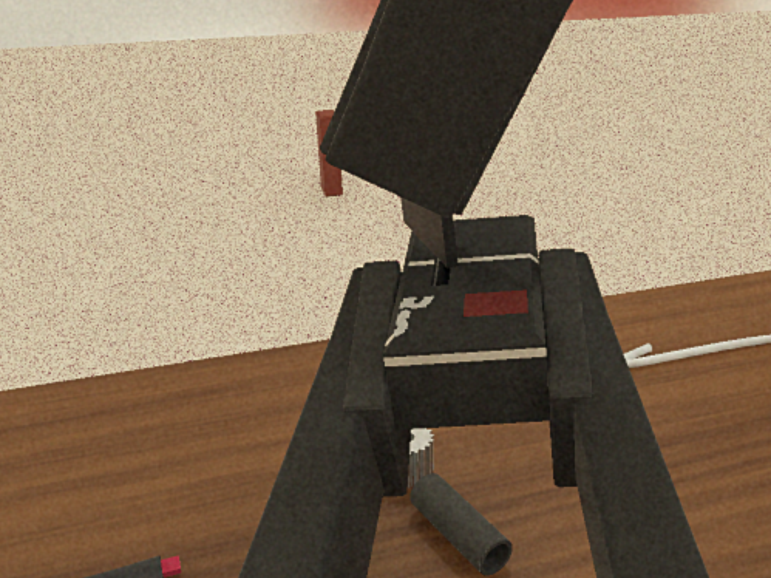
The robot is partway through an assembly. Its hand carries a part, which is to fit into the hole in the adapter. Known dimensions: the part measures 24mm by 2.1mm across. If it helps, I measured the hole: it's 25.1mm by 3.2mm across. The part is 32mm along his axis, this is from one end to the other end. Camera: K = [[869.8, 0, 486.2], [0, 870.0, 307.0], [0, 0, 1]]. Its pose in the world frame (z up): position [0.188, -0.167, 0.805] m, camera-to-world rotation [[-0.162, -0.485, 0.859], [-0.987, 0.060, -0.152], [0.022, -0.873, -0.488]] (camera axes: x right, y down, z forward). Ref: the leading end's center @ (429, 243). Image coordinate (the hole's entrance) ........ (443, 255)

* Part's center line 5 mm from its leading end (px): (426, 218)
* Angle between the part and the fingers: 31 deg
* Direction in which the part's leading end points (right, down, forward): [0.08, 0.88, 0.47]
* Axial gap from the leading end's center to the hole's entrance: 3.4 mm
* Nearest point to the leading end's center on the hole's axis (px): (441, 238)
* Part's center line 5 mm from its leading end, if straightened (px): (426, 218)
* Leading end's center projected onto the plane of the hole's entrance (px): (431, 260)
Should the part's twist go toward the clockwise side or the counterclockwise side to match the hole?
clockwise
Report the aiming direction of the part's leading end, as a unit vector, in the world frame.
[-0.03, -0.10, -0.99]
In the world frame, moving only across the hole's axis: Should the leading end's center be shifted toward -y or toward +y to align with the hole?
-y
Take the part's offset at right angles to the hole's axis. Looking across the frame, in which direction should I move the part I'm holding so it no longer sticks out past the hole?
To the right.
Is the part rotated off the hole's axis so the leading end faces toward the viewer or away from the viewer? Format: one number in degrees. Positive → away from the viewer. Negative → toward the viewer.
0
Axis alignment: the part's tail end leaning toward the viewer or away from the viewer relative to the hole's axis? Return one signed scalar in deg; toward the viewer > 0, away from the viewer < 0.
0
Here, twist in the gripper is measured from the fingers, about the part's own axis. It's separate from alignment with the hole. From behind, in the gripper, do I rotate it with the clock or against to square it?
with
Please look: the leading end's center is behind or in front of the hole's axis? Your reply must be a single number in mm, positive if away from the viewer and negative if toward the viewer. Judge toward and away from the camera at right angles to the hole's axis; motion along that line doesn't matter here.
-1.6
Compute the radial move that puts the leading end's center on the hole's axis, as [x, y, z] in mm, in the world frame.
[1.4, -2.4, 0.2]
